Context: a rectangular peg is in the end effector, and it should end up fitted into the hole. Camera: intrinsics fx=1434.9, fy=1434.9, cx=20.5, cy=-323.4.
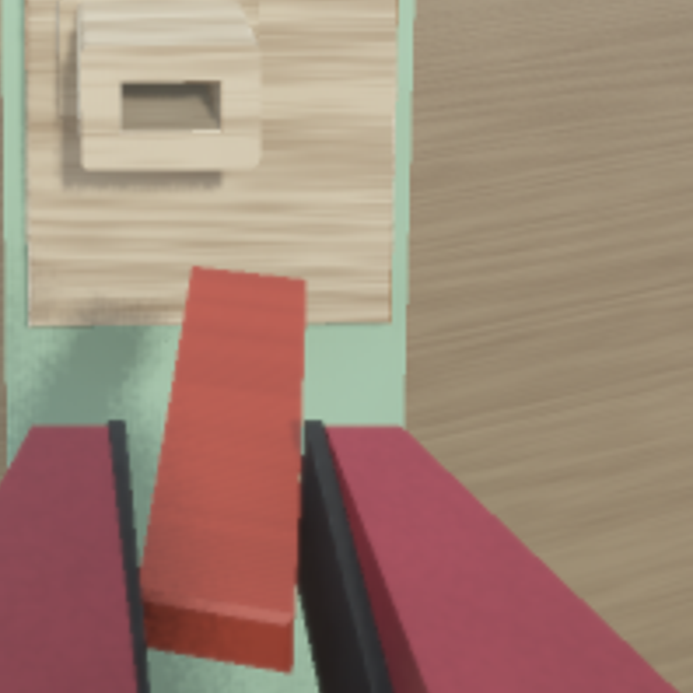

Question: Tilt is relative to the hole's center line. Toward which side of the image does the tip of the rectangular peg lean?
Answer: Right
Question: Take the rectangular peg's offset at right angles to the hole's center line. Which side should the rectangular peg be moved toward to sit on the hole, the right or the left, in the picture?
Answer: left
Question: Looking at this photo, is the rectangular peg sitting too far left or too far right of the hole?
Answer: It's sitting too far right.
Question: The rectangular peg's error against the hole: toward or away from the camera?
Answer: Away
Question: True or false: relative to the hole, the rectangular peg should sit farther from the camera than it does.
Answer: False
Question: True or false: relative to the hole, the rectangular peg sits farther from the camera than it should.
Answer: True
